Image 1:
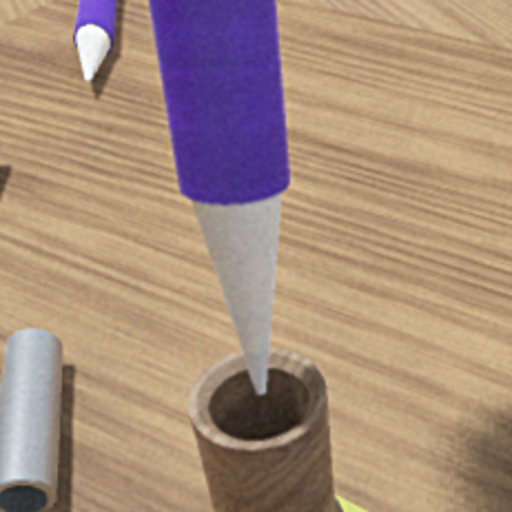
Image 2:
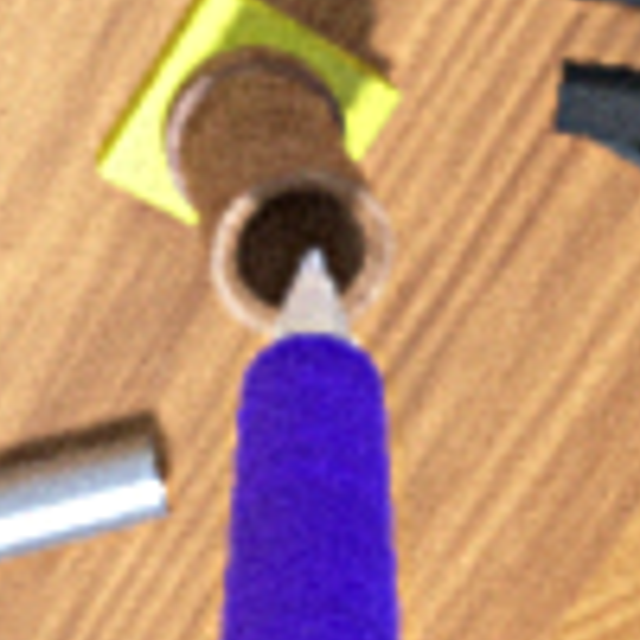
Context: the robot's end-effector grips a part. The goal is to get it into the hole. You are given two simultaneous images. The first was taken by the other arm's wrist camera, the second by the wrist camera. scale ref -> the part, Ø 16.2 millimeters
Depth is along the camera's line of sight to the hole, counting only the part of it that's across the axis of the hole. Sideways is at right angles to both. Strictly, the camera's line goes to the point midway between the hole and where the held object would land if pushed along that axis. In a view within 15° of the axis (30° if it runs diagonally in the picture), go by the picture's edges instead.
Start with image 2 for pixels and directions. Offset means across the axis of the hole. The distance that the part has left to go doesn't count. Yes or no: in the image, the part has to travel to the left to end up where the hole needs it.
Yes
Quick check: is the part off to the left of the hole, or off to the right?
It's off to the right.
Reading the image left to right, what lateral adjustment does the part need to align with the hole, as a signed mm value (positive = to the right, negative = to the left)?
-1.1 mm
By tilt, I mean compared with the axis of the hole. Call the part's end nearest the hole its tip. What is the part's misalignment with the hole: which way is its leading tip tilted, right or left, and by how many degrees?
Right, 10 degrees
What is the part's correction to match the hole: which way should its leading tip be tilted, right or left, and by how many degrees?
Left, 10 degrees
